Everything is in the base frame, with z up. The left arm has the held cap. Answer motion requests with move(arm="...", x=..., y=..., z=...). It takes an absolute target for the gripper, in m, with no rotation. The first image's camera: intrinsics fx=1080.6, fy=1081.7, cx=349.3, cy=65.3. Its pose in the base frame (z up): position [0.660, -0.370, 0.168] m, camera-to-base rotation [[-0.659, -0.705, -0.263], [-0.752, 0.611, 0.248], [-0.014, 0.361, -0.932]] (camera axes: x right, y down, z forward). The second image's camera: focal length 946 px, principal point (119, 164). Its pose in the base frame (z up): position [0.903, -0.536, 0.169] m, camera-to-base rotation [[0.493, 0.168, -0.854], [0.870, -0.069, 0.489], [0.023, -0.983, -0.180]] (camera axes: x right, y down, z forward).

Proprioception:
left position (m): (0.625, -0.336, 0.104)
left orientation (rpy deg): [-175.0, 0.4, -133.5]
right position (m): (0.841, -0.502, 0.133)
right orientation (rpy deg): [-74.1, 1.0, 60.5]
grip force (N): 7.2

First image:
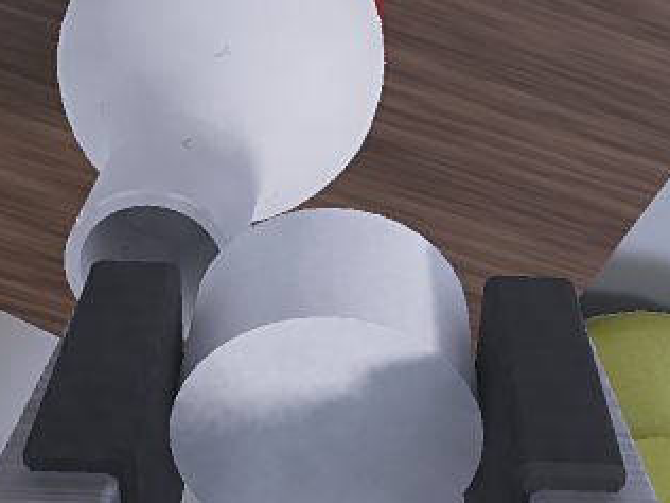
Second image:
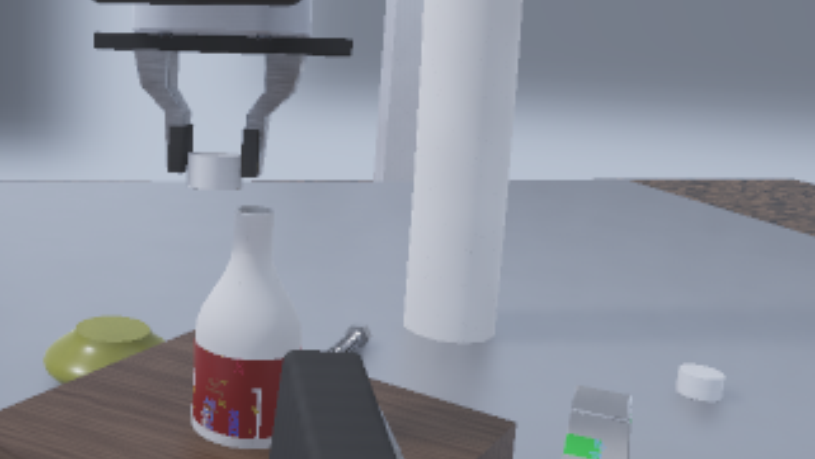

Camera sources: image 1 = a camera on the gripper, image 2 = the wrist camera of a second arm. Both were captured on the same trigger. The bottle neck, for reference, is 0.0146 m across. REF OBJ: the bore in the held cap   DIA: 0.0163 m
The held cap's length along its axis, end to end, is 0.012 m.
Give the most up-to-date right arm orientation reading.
[-74.1, 1.0, 60.5]
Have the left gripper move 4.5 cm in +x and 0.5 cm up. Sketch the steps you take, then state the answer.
Now at (0.625, -0.336, 0.104)
Move by (0.045, 0.000, 0.005)
x: 0.625 + 0.045 = 0.670
y: -0.336 + 0.000 = -0.336
z: 0.104 + 0.005 = 0.109
So: move(arm="left", x=0.670, y=-0.336, z=0.109)
